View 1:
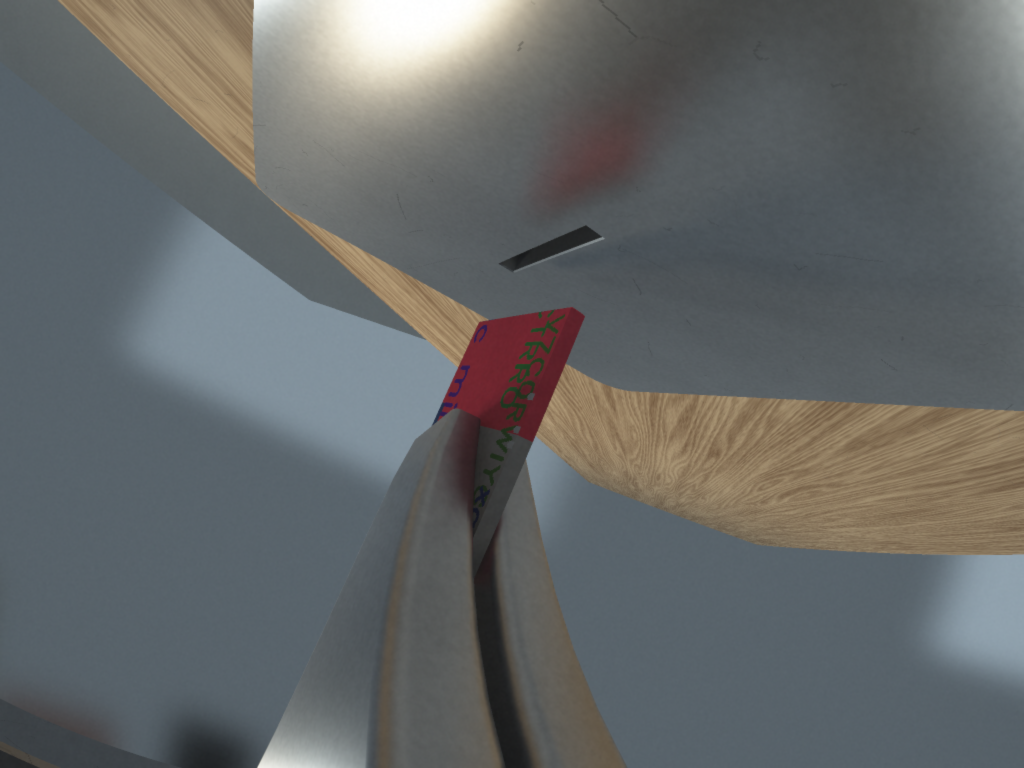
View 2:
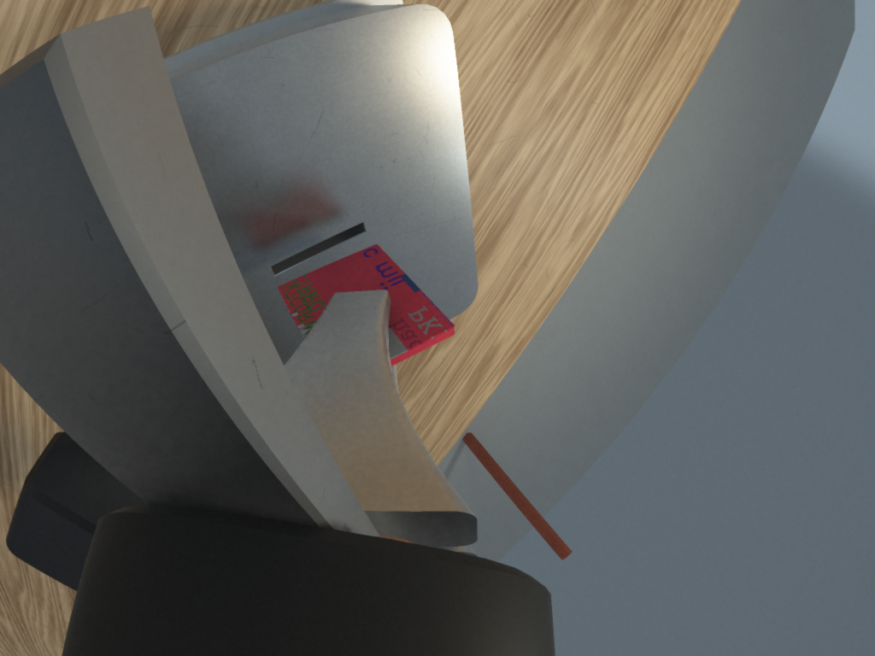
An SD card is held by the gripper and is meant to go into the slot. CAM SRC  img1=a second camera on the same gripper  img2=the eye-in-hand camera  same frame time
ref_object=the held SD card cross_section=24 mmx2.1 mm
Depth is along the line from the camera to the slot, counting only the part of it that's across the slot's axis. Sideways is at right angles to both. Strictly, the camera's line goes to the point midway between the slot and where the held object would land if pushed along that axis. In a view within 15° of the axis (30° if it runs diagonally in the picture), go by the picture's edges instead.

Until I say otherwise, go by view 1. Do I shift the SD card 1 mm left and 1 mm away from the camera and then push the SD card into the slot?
Not yet. Roll the SD card 3° counterclockwise, as seen from its back end. Then make that move, and guide it straight in.
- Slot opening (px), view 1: (544, 252)
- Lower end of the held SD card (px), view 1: (525, 318)
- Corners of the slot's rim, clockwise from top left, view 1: (499, 264), (586, 226), (602, 238), (513, 272)
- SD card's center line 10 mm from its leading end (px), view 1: (494, 386)
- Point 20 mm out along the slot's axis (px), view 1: (486, 383)
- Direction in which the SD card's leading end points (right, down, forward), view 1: [0.39, -0.90, 0.18]
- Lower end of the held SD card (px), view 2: (328, 267)
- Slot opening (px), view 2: (319, 248)
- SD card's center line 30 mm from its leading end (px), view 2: (390, 353)
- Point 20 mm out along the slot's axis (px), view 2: (351, 291)
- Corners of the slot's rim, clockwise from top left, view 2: (271, 267), (362, 223), (365, 231), (274, 275)
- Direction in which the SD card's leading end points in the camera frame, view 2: [-0.53, -0.58, 0.62]
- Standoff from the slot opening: 10 mm
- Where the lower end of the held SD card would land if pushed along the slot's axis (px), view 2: (313, 247)
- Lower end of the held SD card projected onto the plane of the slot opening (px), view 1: (553, 254)

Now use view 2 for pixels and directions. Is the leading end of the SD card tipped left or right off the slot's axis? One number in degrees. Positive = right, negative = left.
1
